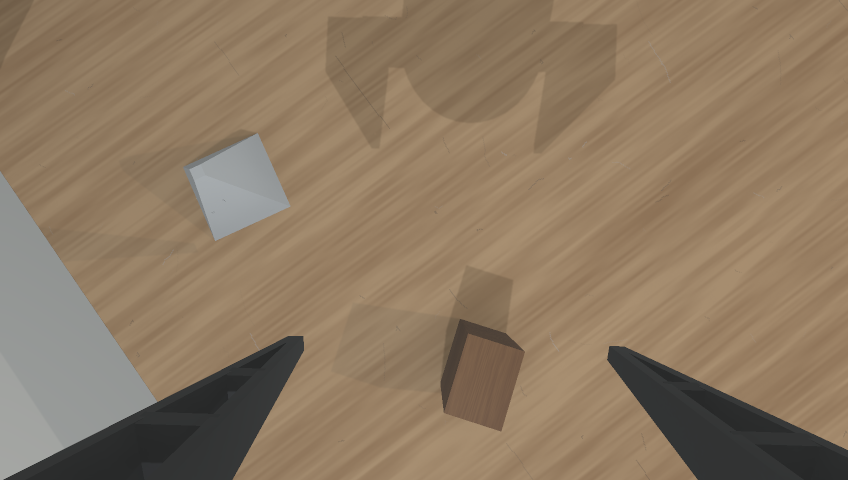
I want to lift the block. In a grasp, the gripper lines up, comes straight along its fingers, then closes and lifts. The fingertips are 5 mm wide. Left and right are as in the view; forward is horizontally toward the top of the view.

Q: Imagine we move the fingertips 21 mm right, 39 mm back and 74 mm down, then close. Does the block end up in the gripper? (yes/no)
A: yes

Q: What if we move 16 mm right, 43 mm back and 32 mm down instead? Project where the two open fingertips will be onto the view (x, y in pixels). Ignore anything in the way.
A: (371, 435) and (606, 442)
